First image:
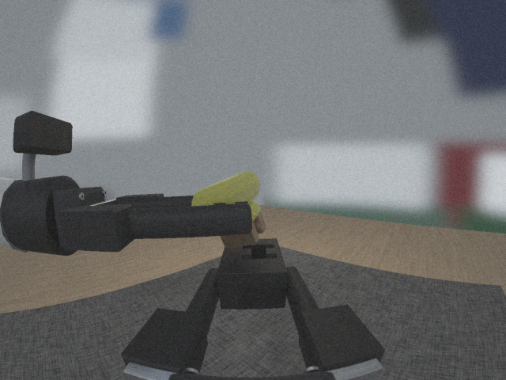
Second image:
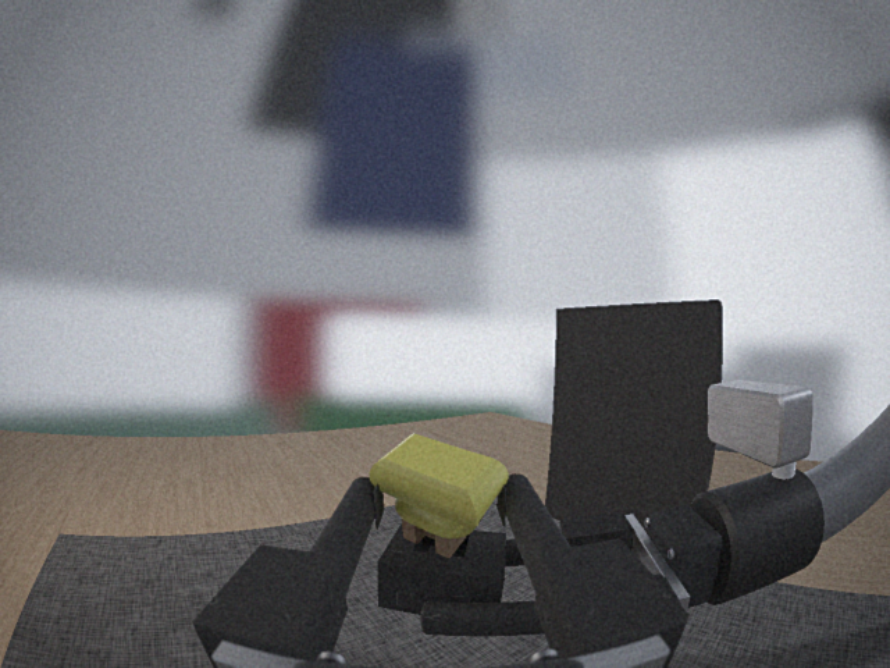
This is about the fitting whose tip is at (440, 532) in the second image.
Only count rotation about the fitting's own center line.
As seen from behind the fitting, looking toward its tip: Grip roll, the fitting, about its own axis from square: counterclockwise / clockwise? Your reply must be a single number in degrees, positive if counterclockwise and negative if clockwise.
-31.8

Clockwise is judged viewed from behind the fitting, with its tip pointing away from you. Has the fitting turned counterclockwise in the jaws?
No

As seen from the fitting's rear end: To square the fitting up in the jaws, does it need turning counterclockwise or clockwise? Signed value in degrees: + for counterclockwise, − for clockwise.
31.8

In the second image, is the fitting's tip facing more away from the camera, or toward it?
Away

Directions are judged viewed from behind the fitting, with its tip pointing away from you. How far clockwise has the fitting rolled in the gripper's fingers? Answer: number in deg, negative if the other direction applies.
31.8
